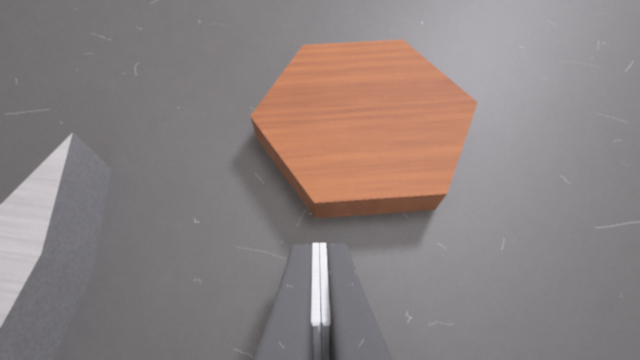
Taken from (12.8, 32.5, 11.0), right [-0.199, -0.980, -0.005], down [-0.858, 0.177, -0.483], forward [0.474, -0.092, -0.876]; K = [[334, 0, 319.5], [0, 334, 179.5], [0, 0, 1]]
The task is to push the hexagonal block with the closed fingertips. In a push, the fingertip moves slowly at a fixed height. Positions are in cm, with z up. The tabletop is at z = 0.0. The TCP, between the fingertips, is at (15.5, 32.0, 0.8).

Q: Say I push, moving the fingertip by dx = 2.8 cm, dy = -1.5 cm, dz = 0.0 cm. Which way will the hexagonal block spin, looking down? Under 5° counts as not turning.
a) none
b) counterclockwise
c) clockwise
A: a
